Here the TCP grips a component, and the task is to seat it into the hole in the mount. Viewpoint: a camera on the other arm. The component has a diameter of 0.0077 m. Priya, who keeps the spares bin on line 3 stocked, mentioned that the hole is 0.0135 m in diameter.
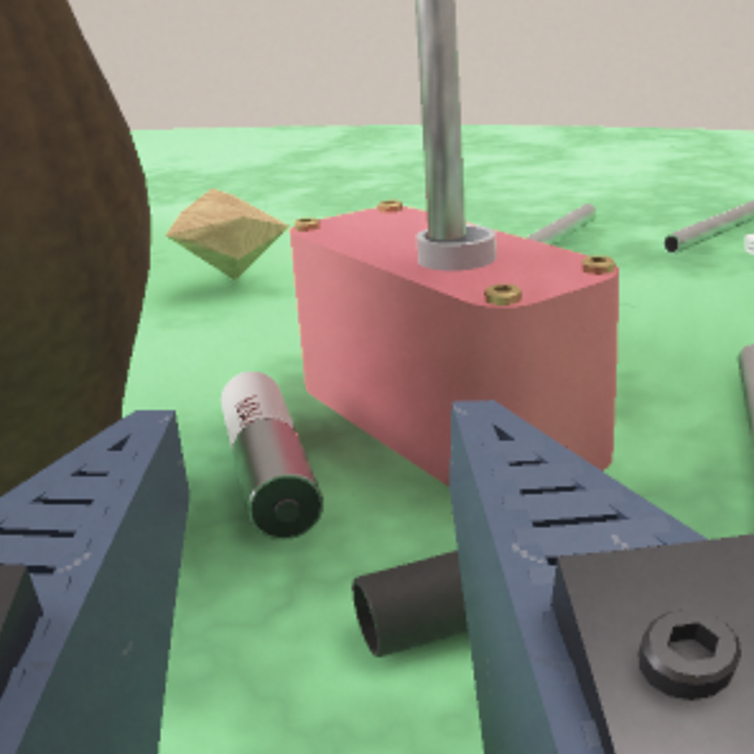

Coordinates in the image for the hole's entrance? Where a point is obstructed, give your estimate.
(456, 234)
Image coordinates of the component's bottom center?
(447, 234)
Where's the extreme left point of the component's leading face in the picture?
(427, 235)
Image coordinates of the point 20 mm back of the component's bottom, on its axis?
(442, 135)
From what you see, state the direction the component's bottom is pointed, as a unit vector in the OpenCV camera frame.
[0.06, 0.96, 0.28]
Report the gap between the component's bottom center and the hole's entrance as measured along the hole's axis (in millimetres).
0.8
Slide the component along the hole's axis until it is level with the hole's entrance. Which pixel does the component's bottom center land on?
(447, 238)
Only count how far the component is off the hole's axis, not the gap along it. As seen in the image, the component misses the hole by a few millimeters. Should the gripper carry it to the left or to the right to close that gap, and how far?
To the right, 1.8 mm
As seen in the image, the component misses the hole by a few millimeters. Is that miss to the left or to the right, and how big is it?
To the left, 1.8 mm
